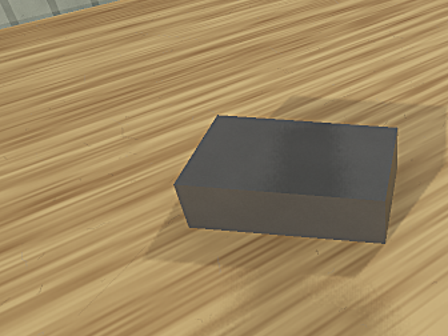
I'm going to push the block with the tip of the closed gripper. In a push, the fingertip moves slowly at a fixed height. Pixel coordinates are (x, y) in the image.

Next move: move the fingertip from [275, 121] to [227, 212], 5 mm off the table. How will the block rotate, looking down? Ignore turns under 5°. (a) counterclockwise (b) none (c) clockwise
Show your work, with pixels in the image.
In the image, it goes mostly down.
The center of mass is at [296, 175]. Projected to the push's height, it's at [299, 190].
The push's line passes left of the center of mass.
Pushing down, left of the center of mass, turns it counterclockwise.
Answer: a
